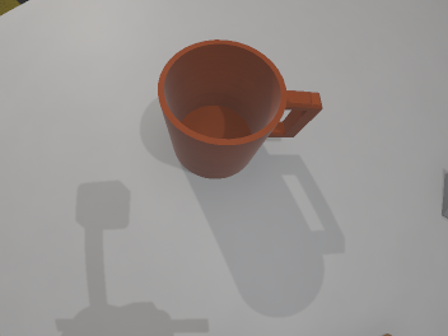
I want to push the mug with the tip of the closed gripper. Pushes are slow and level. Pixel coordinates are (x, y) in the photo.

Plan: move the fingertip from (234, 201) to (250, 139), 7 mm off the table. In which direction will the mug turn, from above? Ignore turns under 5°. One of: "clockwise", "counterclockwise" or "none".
counterclockwise

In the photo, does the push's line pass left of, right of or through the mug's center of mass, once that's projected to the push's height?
Right of it

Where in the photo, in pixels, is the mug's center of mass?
(226, 121)
